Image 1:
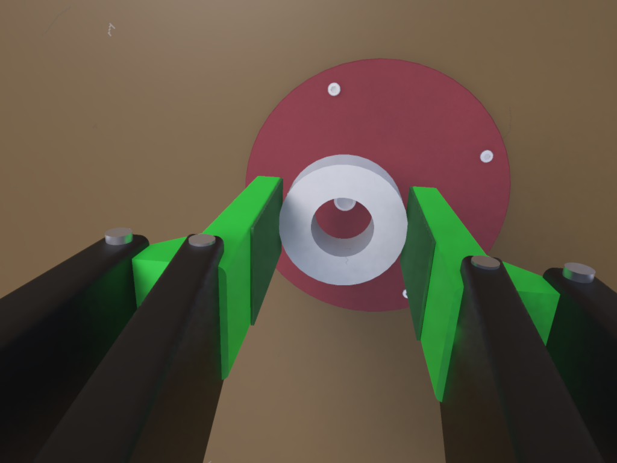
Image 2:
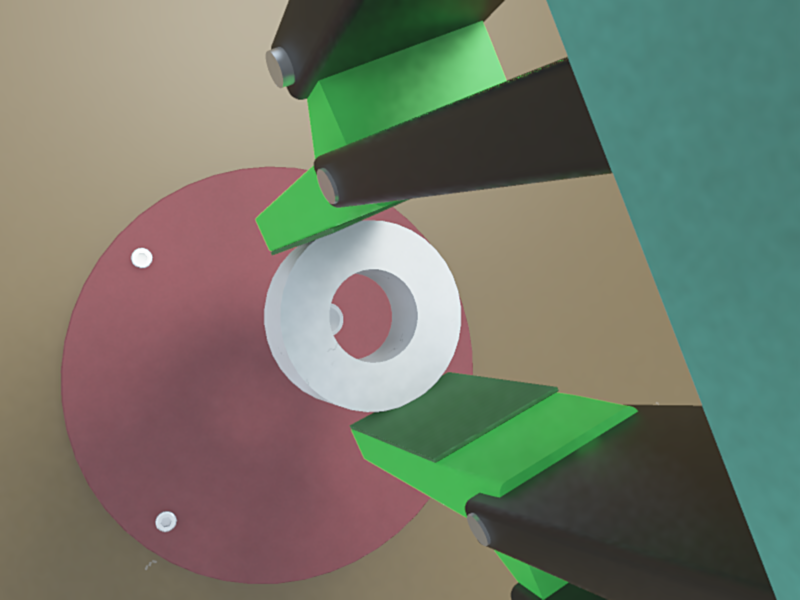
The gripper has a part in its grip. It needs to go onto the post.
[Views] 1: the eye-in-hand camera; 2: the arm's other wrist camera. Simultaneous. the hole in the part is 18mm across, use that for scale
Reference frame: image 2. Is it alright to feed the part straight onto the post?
Yes. It's lined up and straight, so push it straight on.
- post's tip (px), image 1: (344, 201)
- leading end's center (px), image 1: (343, 212)
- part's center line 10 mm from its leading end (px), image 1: (342, 223)
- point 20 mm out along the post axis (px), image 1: (343, 220)
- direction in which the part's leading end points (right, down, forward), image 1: [0.10, -0.36, 0.93]
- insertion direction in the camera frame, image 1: [0.10, -0.36, 0.93]
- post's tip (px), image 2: (328, 319)
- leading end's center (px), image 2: (351, 316)
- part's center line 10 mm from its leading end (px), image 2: (367, 316)
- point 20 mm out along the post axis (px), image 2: (355, 319)
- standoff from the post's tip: 14.7 mm
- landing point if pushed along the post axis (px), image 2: (331, 316)
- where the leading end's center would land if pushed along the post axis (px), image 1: (344, 198)
